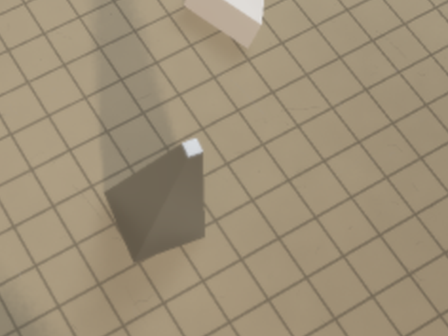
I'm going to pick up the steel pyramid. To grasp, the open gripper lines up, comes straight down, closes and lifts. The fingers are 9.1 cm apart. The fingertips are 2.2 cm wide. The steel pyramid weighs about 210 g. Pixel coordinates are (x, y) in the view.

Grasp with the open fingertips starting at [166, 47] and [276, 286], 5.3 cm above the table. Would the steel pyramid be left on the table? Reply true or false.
false
